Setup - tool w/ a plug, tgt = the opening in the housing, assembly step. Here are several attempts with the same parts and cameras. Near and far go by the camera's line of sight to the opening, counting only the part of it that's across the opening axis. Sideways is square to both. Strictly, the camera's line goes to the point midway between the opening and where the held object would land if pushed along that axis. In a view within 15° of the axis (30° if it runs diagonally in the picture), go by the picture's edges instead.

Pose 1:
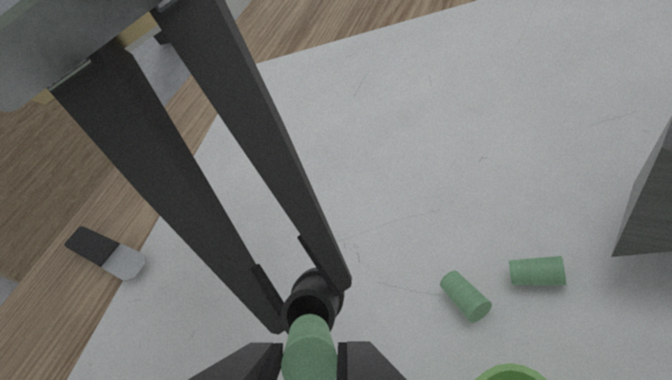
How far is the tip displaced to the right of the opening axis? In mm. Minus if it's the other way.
3
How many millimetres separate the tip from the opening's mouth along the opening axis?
8 mm

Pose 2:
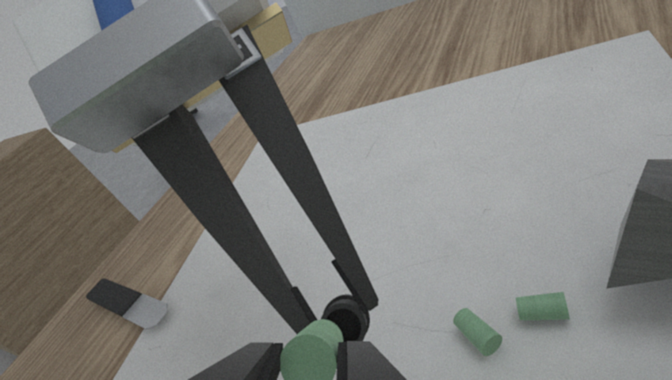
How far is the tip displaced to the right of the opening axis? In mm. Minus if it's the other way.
-4
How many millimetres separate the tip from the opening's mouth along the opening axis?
Unclear from nearly end-on: roughly 18 to 34 mm. A side view would help.

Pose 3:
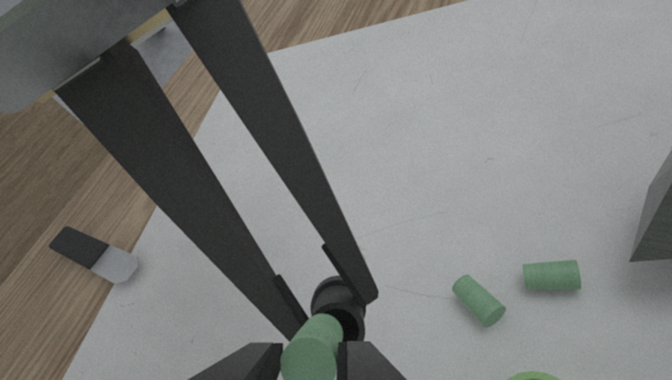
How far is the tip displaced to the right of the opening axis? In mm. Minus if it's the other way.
-4
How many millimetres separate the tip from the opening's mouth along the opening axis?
3 mm

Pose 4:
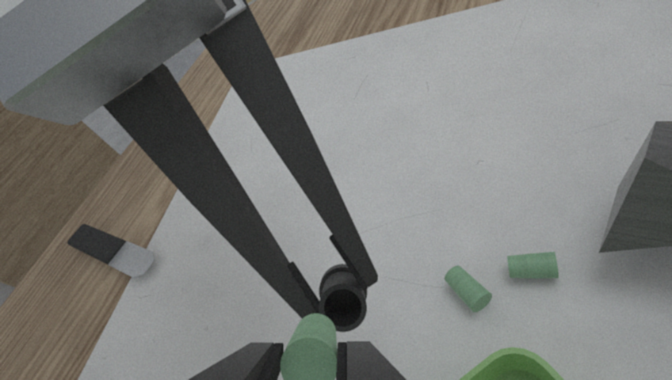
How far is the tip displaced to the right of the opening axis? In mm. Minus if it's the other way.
-7
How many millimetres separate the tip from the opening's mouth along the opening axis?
25 mm

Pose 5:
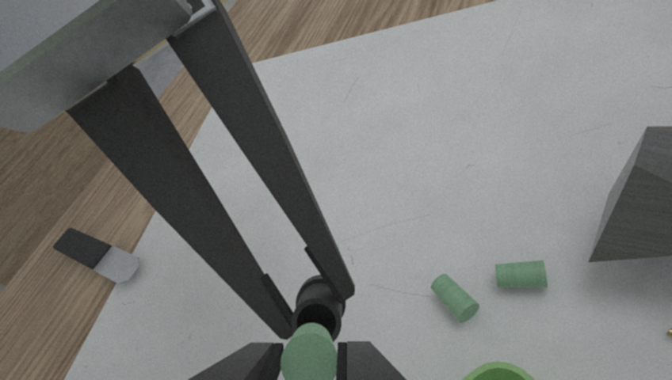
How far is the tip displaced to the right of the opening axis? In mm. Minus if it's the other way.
0
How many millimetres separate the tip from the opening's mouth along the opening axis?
19 mm

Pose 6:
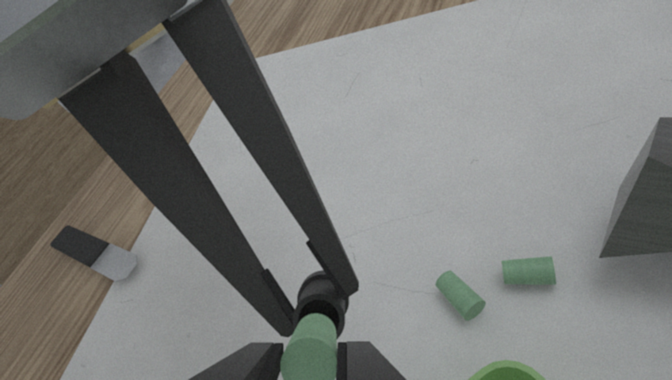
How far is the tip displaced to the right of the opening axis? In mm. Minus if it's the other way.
0
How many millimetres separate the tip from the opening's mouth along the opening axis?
13 mm
